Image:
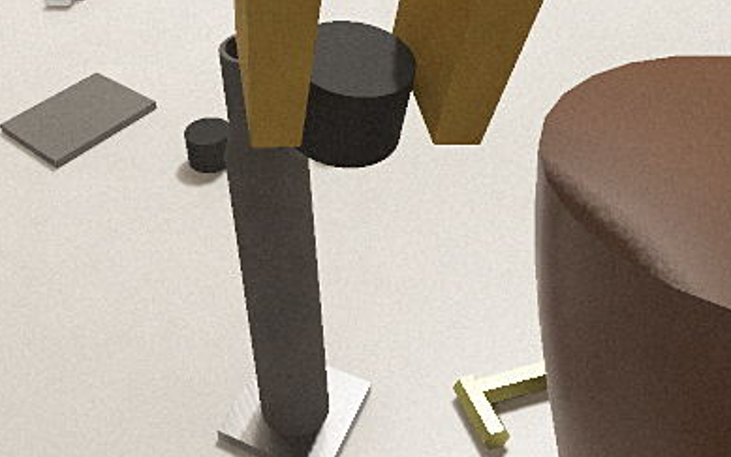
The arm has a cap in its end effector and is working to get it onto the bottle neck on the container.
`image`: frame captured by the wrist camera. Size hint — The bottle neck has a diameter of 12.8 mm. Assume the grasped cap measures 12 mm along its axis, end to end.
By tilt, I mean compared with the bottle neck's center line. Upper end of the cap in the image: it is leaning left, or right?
right
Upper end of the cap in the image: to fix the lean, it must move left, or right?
left
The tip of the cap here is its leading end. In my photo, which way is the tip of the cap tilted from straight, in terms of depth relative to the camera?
Away from the camera
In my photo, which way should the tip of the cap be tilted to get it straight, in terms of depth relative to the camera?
Toward the camera
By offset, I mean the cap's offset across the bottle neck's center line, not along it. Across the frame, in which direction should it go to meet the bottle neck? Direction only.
left
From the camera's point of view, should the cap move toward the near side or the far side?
Toward the far side.
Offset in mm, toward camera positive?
35.8 mm
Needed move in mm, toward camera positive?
-35.8 mm
